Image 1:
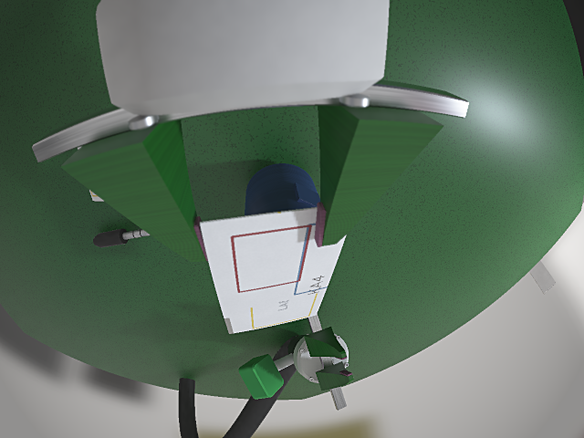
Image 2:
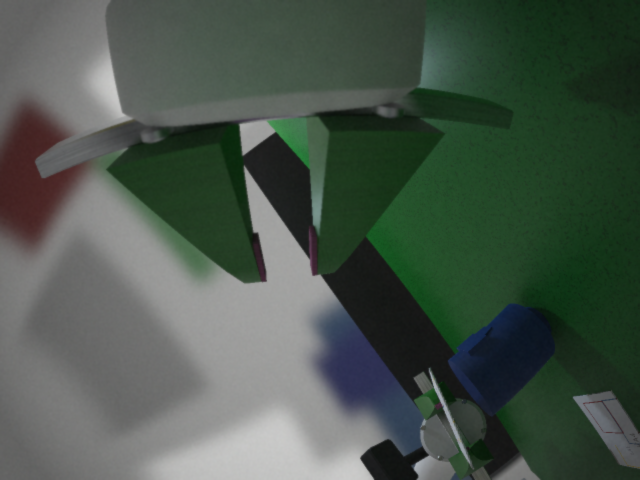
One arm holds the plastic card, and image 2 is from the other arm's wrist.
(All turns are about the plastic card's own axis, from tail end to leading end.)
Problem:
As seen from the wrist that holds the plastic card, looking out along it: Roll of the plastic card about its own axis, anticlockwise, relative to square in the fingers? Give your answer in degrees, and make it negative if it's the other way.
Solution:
7
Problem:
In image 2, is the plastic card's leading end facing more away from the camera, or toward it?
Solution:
toward
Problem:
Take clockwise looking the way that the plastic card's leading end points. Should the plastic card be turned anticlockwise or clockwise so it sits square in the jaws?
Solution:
clockwise
